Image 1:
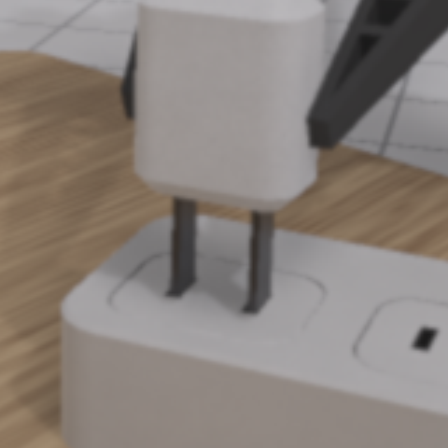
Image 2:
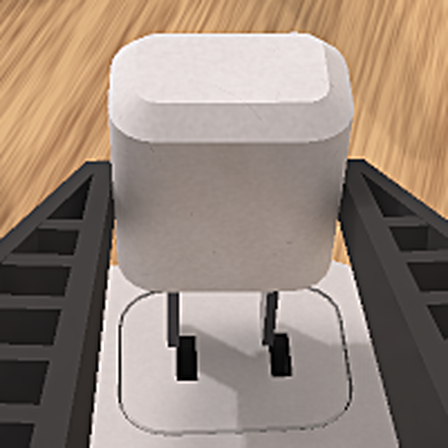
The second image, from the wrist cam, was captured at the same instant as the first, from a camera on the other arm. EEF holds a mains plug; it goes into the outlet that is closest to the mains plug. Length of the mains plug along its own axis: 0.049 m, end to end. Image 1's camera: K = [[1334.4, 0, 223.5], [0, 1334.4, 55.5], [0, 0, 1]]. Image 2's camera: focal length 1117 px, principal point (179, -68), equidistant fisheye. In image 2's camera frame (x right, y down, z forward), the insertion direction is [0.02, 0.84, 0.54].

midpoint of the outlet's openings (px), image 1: (218, 295)
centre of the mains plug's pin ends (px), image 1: (220, 297)
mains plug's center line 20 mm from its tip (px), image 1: (225, 173)
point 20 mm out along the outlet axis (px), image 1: (222, 176)
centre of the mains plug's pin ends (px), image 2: (219, 329)
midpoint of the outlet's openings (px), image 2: (233, 356)
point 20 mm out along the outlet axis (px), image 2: (235, 262)
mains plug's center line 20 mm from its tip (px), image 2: (224, 238)
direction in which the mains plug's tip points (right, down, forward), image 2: [0.00, 0.82, 0.58]
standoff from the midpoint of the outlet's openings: 0.2 cm
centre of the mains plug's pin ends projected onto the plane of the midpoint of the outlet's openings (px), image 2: (219, 336)
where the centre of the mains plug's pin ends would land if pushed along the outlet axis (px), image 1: (219, 307)
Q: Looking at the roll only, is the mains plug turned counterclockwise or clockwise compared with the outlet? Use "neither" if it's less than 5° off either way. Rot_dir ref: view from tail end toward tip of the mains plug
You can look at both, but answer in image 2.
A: neither
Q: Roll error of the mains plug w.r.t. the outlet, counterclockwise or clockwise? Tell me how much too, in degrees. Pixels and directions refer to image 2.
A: 1° clockwise
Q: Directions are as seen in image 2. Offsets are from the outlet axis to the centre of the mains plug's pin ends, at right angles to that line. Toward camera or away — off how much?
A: 3 mm away from the camera.
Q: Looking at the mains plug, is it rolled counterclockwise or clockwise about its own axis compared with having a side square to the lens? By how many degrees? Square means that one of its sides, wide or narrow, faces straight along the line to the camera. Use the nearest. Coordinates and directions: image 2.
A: 4° counterclockwise
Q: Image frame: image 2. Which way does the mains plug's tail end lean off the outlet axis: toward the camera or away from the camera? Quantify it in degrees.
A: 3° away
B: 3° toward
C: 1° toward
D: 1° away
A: B
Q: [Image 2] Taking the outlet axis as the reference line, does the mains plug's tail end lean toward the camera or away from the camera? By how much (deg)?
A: 3° toward
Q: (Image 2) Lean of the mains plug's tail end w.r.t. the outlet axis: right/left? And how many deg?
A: 1° right
